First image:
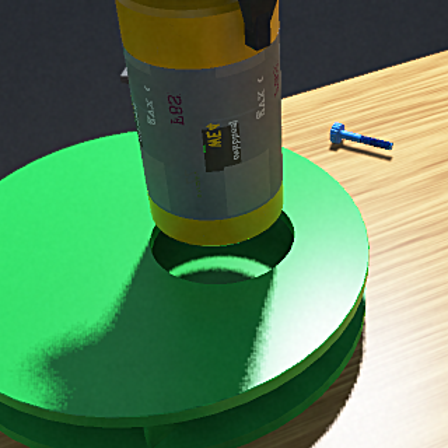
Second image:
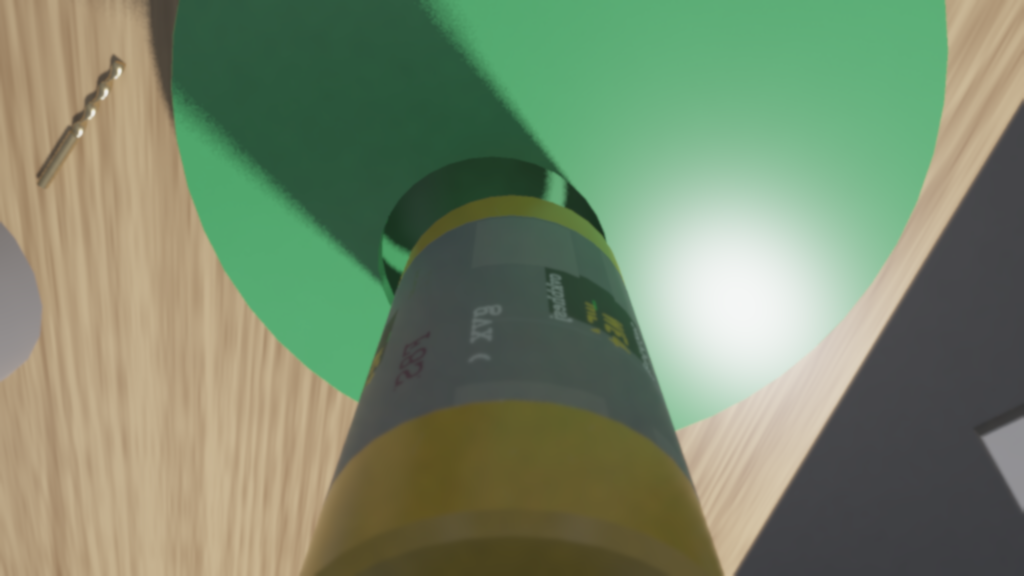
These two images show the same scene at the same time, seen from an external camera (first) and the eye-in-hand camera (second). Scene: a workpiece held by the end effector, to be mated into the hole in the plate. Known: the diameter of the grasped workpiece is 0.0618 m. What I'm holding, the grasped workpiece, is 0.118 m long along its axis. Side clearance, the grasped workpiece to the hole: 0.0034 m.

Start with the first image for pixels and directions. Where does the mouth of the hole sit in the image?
(222, 235)
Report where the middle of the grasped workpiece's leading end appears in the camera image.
(217, 206)
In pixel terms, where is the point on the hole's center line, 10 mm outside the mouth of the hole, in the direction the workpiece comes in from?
(220, 218)
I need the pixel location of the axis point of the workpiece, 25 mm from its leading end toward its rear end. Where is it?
(212, 161)
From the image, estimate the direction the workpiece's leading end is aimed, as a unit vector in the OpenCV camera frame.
[0.06, 0.70, 0.71]
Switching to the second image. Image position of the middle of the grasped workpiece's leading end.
(511, 297)
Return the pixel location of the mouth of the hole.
(493, 269)
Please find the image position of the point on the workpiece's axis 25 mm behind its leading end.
(511, 346)
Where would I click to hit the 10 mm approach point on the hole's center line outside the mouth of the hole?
(492, 285)
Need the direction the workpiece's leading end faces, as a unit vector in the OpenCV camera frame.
[0.00, -0.47, 0.88]
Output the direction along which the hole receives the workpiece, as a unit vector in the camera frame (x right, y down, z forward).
[0.00, -0.47, 0.88]
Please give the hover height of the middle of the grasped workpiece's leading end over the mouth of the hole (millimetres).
12.6
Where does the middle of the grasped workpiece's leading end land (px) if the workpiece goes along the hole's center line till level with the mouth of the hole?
(511, 277)
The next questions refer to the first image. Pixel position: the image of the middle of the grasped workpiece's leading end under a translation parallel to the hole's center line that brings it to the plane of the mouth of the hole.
(219, 228)
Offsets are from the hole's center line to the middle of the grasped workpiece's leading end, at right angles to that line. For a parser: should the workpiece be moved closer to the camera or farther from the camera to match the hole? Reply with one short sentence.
It should be moved closer to the camera.
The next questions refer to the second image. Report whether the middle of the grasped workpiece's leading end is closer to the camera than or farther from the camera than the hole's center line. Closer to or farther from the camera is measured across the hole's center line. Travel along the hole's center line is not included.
farther
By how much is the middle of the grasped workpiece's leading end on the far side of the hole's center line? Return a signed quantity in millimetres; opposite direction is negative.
2.4
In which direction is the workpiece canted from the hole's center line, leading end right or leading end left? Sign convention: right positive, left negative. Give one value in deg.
0
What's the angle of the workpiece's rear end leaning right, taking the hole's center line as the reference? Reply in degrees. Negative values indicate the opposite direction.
0
